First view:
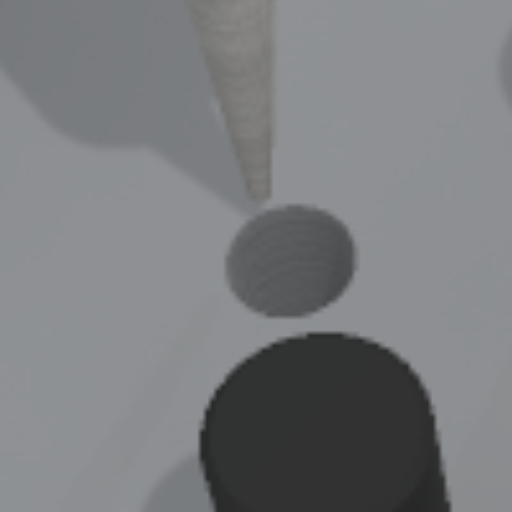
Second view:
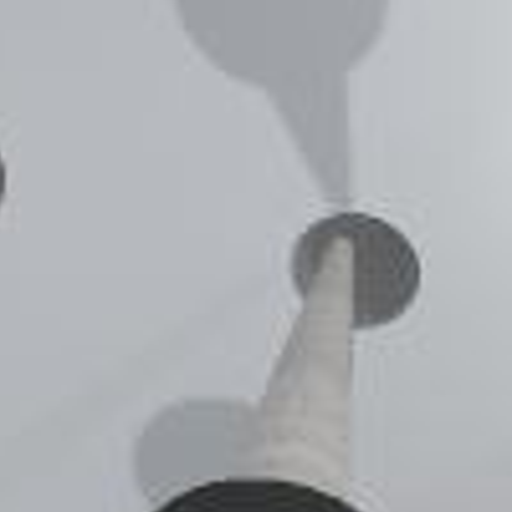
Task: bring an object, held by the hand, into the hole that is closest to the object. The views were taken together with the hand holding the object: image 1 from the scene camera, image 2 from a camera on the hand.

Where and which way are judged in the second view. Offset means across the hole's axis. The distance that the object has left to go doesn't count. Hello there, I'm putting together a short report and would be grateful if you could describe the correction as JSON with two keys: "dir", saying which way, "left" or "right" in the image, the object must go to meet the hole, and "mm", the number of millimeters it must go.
{"dir": "right", "mm": 2.0}
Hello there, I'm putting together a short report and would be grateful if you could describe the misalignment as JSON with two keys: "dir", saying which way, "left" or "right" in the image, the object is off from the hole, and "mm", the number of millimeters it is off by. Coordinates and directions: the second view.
{"dir": "left", "mm": 2.0}
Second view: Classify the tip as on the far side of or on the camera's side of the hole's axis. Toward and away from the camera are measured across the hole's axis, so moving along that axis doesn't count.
Camera's side
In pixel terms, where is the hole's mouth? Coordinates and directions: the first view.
(290, 261)
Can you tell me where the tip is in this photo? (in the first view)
(260, 193)
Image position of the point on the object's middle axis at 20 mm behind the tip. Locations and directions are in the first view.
(243, 79)
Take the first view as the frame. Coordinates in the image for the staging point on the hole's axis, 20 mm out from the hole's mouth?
(266, 153)
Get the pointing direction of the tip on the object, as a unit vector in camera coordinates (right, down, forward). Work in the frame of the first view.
[-0.01, 0.63, 0.78]
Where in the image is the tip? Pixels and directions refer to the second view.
(341, 247)
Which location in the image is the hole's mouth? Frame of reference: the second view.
(354, 271)
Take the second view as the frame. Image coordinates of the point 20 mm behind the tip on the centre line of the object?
(318, 353)
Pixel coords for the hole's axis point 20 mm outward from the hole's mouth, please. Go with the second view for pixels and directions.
(325, 374)
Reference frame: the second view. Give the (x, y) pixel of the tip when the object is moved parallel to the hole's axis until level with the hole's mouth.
(348, 222)
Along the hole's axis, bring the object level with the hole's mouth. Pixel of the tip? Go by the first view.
(266, 221)
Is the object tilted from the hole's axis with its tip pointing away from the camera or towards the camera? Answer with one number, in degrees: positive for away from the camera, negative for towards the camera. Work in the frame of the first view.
0
